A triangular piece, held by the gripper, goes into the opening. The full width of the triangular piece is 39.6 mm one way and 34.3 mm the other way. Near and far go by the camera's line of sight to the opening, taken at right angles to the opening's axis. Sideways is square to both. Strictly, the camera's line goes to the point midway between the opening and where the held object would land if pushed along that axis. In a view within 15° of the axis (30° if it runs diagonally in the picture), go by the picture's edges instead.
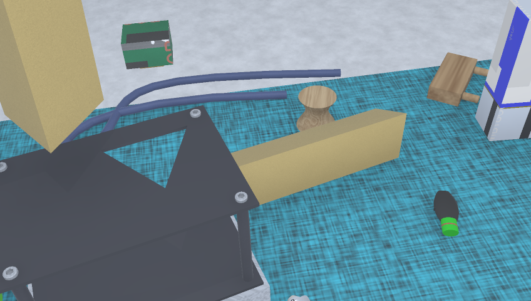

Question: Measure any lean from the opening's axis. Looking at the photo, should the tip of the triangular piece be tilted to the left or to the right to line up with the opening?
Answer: To the right.
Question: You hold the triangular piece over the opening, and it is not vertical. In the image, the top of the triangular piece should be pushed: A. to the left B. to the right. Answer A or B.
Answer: A
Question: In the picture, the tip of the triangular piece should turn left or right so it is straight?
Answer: right
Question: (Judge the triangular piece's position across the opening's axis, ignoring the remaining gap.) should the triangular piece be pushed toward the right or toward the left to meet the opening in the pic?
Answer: toward the right
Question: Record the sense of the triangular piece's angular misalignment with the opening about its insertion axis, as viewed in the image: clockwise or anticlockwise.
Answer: clockwise
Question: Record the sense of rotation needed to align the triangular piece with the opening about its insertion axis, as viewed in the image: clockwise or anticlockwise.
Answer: anticlockwise
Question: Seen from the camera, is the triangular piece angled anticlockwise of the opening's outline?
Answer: No
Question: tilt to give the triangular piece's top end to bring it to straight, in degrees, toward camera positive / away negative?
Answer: +6°
